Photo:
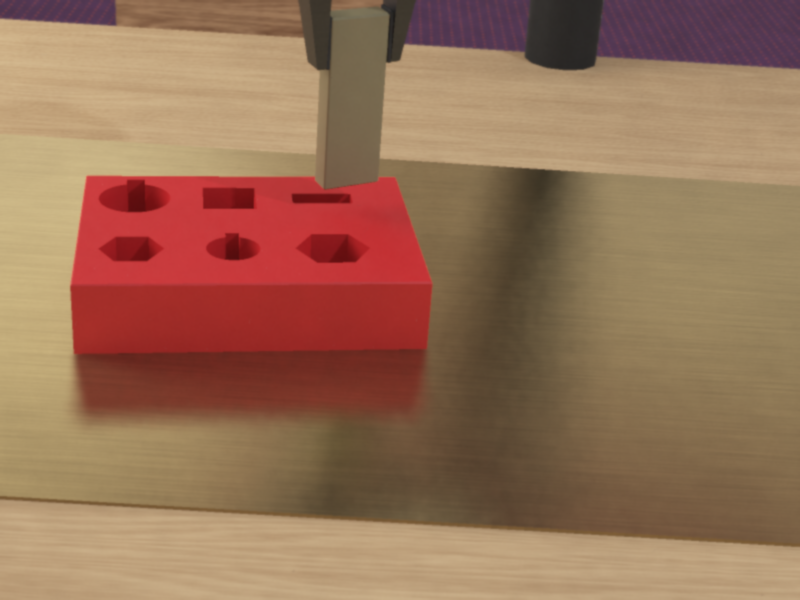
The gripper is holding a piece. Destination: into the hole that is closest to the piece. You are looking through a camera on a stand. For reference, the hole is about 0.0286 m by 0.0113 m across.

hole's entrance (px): (321, 198)
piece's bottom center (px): (346, 181)
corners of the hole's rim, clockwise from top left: (290, 193), (350, 193), (353, 203), (292, 203)
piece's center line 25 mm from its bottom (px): (349, 132)
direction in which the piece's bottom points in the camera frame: [-0.07, 0.87, 0.50]
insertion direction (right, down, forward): [-0.06, 0.88, 0.47]
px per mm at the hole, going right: 2.1
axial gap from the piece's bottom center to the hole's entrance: 12 mm
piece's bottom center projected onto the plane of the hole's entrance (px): (345, 204)
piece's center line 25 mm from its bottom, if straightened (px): (349, 131)

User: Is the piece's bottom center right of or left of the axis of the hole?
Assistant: right

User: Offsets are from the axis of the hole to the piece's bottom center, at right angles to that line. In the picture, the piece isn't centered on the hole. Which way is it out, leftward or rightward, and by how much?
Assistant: Rightward, 11 mm

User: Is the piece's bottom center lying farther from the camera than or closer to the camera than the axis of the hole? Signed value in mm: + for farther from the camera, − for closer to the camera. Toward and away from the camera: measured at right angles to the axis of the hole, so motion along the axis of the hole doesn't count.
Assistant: -6

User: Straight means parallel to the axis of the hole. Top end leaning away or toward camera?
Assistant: toward

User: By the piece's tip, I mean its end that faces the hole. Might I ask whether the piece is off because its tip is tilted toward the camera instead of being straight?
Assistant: No

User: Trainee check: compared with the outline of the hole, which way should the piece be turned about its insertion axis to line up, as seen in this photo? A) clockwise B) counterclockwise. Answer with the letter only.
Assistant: A

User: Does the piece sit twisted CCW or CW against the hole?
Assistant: It sits twisted 19.1° CCW.
